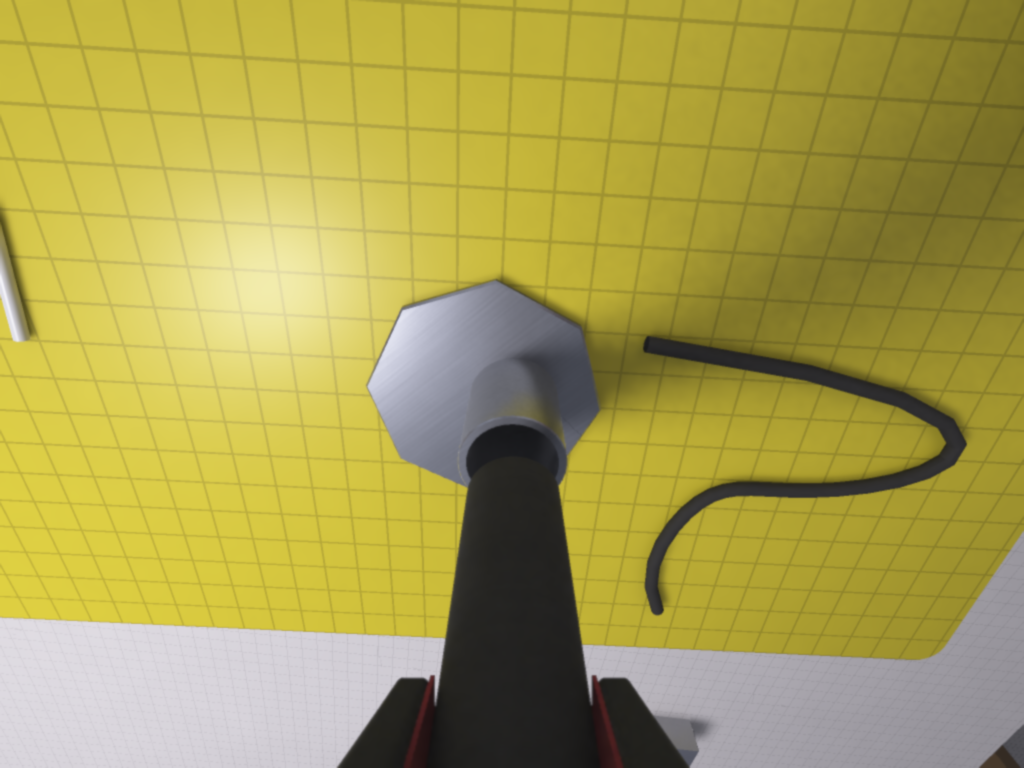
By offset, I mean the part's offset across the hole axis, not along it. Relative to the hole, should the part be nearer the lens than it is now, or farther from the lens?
Nearer
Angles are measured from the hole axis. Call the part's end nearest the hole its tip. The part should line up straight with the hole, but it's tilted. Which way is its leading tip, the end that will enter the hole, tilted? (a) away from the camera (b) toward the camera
a
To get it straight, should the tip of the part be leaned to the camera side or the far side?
Lean it 3° to the camera side.
